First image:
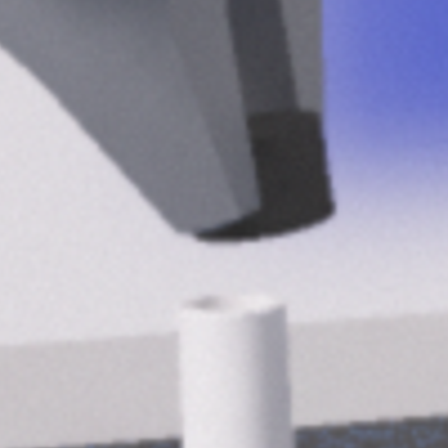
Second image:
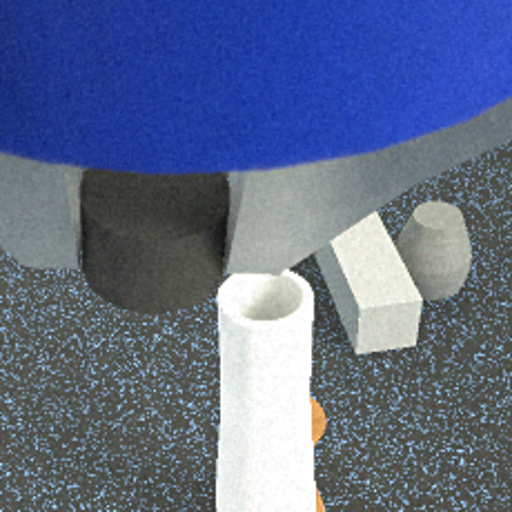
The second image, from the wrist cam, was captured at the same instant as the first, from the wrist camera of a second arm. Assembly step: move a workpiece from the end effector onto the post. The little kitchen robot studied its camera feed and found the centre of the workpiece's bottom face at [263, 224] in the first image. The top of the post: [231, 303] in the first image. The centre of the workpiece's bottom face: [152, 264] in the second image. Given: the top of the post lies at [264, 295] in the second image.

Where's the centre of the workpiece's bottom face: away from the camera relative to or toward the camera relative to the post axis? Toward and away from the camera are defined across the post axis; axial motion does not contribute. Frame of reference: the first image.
Away
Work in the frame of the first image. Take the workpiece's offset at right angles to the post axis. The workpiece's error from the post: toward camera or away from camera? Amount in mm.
Away from camera, 14.6 mm.
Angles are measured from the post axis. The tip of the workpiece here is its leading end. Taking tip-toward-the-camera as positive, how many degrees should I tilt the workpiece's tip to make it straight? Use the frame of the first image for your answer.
4 degrees
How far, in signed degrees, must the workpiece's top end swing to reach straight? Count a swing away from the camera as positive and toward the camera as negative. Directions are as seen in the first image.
+4°
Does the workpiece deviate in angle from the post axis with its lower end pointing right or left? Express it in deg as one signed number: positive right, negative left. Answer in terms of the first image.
+7
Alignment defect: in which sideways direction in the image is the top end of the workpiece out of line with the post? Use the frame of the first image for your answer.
Left
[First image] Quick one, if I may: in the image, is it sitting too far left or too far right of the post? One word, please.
right
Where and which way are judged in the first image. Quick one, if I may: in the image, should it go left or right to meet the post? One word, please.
left
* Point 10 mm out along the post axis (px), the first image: [227, 222]
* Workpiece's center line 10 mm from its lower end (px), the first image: [250, 148]
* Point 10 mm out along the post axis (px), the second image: [264, 238]
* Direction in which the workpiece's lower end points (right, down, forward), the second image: [-0.03, 0.67, 0.74]
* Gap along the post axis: 7.4 mm
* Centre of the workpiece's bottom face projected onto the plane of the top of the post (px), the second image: [156, 305]
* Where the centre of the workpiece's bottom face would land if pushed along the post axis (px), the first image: [266, 280]
